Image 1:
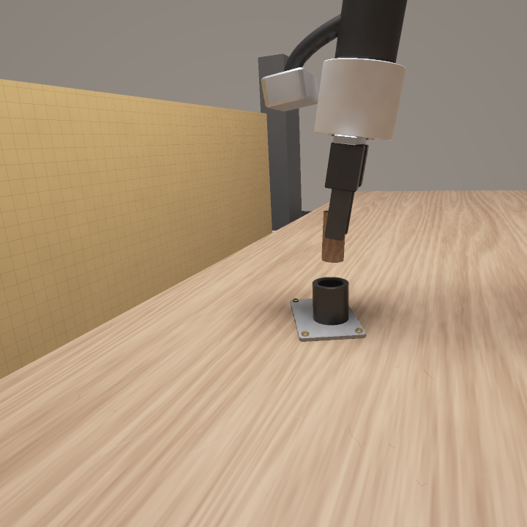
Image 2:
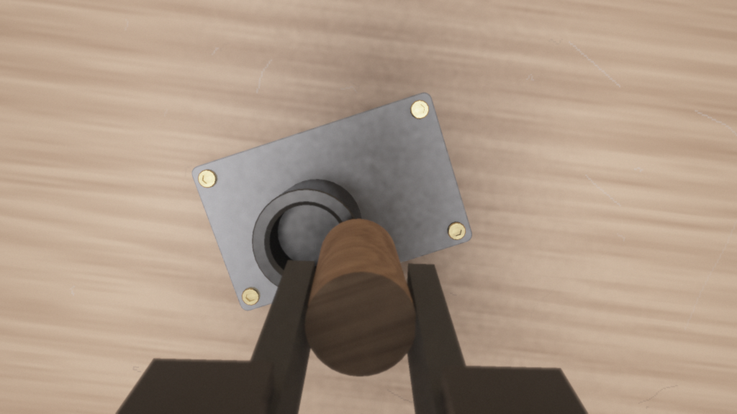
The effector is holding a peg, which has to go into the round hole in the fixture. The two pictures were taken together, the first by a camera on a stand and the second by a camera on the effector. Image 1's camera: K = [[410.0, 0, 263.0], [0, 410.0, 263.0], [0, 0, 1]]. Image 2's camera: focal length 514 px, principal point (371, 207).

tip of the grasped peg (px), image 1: (332, 259)
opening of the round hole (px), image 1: (330, 282)
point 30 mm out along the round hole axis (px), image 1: (330, 250)
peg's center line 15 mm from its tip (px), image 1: (333, 244)
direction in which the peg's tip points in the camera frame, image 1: [0.00, 0.96, 0.26]
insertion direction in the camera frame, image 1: [0.05, 0.96, 0.27]
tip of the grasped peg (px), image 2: (358, 256)
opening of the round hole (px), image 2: (306, 243)
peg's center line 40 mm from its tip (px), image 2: (360, 314)
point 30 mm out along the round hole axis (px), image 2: (292, 268)
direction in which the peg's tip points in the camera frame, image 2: [-0.04, -0.19, 0.98]
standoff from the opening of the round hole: 16.8 mm
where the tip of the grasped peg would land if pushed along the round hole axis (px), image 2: (359, 243)
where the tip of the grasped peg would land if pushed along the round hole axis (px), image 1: (332, 277)
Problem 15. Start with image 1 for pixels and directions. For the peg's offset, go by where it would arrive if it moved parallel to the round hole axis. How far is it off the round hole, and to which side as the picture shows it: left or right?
2.1 mm to the right
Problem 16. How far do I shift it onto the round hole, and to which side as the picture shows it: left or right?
2.1 mm to the left
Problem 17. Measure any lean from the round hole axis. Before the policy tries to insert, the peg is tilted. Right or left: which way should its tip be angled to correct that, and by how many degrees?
Right, 3.1 degrees
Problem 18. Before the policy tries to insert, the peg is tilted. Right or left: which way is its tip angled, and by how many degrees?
Left, 3.1 degrees
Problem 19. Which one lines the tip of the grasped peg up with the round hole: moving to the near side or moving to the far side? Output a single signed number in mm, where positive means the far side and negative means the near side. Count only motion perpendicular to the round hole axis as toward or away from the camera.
-15.7
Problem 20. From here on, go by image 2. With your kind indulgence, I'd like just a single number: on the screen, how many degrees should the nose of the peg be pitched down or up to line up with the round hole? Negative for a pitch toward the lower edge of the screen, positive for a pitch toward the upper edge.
-3.0°
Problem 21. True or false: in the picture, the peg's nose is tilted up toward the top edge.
True
